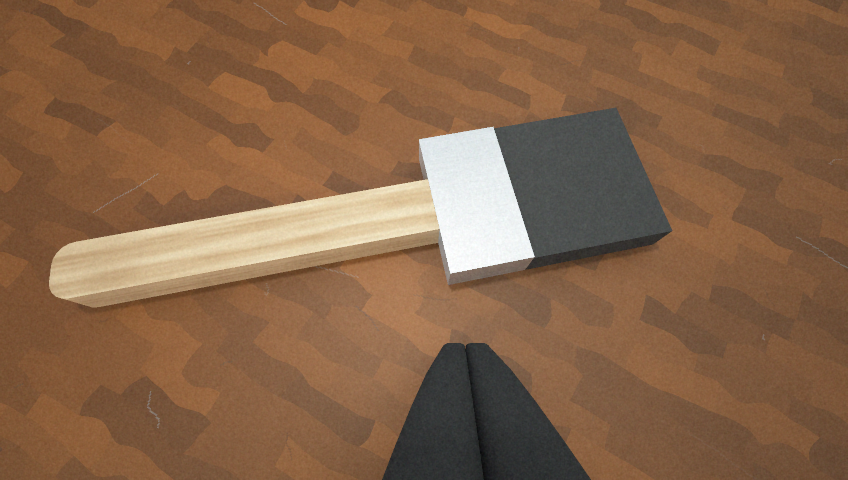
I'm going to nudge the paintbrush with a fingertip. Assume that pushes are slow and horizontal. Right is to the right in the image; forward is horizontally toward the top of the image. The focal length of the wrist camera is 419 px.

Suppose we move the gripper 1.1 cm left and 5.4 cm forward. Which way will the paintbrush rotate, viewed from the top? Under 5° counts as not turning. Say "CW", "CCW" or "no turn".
CCW
